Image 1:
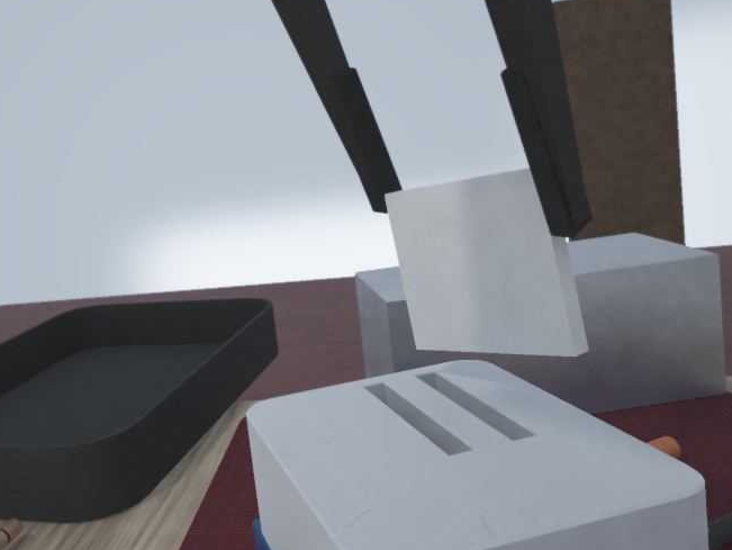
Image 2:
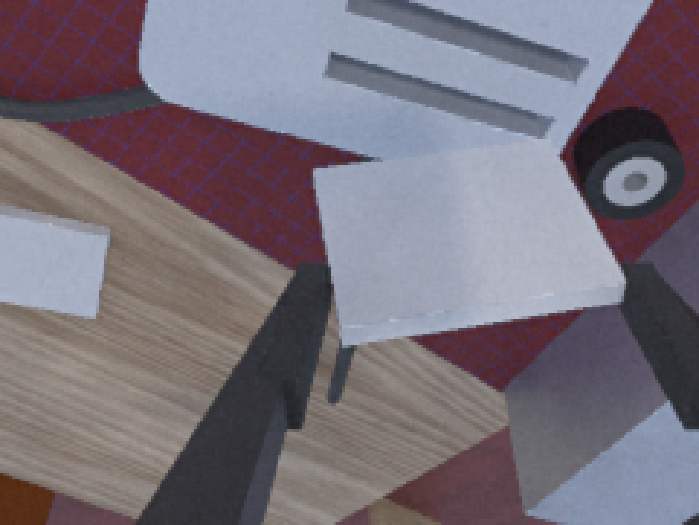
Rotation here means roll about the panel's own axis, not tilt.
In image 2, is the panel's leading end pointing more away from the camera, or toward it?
Away
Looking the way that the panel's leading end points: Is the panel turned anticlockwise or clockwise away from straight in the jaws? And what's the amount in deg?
Anticlockwise, 1 degree
